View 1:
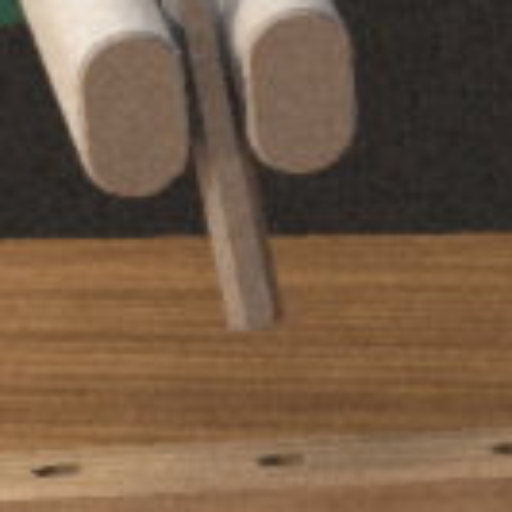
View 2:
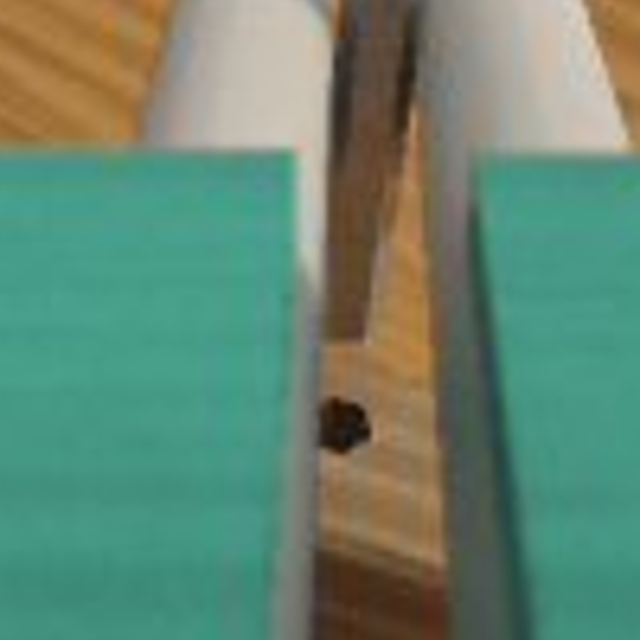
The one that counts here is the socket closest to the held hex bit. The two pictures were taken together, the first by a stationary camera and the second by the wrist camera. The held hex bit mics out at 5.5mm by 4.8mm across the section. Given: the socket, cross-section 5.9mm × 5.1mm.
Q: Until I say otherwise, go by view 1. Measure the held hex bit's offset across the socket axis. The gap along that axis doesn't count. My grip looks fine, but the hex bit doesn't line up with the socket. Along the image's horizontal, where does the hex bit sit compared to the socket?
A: To the left of it.
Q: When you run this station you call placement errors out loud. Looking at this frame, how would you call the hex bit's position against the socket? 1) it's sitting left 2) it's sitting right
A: 1
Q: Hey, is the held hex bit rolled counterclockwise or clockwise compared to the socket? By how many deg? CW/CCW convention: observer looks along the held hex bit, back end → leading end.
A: counterclockwise, 21 degrees
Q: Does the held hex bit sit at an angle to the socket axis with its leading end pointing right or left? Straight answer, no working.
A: right
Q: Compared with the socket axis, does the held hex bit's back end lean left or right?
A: left
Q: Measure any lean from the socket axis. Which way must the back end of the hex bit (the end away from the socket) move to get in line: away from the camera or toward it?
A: Away from the camera
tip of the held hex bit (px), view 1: (257, 325)
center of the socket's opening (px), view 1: (283, 459)
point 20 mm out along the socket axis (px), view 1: (256, 258)
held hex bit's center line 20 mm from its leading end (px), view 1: (216, 128)
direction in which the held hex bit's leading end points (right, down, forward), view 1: [0.21, 0.98, 0.02]
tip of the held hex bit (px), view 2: (346, 321)
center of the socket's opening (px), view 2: (337, 425)
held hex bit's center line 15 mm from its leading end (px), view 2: (361, 180)
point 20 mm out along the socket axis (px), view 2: (335, 263)
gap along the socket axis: 13 mm
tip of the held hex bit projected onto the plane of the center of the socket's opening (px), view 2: (347, 425)
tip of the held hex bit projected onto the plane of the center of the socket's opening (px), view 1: (275, 460)
